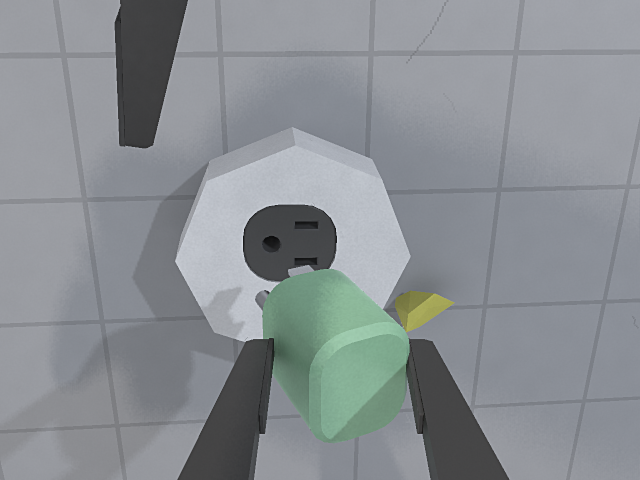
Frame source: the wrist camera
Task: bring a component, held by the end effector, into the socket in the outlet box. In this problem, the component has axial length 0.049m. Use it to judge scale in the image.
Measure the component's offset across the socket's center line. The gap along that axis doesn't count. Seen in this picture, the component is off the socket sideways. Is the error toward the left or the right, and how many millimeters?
Toward the left, 3.8 mm
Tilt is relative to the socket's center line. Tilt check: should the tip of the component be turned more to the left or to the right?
right
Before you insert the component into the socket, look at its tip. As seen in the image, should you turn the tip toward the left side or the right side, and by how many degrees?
The right side, 20 degrees
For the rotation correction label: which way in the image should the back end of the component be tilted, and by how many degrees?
Left, 20°
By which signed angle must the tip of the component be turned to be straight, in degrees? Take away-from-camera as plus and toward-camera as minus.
+2°
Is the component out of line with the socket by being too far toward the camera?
No
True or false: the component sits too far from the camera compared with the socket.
True
